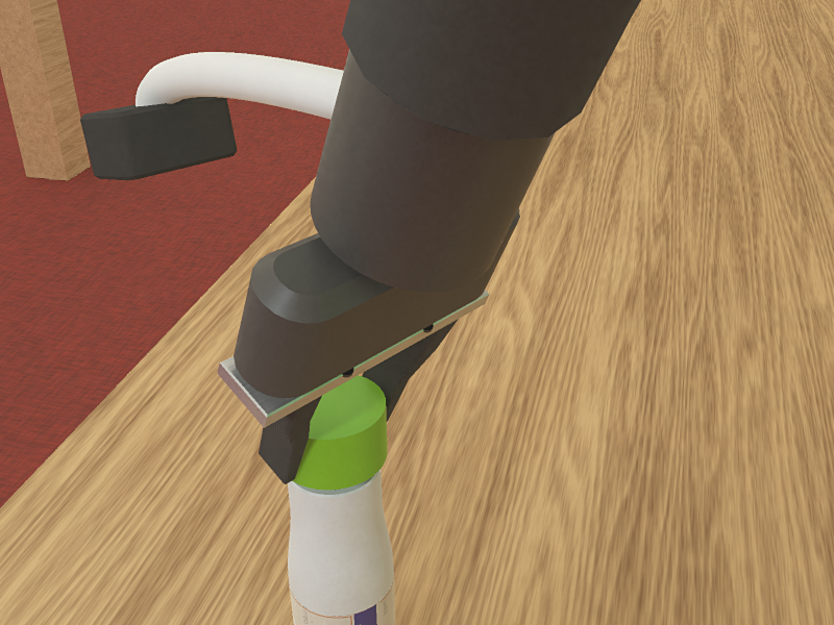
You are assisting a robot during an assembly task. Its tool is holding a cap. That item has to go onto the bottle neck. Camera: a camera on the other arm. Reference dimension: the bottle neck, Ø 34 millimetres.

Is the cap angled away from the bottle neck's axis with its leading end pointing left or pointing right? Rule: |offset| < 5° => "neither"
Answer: neither
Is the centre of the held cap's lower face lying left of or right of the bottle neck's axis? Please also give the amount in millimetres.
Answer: 0.0 mm
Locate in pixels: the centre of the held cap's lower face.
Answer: [332, 453]
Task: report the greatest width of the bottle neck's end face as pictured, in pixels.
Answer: 91
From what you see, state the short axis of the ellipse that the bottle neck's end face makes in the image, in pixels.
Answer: 58
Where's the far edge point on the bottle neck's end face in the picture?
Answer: [331, 435]
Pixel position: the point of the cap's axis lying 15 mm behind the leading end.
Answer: [330, 419]
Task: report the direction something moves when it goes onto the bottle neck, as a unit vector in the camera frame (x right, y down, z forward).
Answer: [0.01, 0.86, 0.50]
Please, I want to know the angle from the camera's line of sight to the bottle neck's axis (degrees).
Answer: 50
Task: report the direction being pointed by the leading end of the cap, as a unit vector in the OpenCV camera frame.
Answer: [0.01, 0.86, 0.50]
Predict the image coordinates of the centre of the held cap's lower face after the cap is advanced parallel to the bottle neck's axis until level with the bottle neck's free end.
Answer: [333, 464]
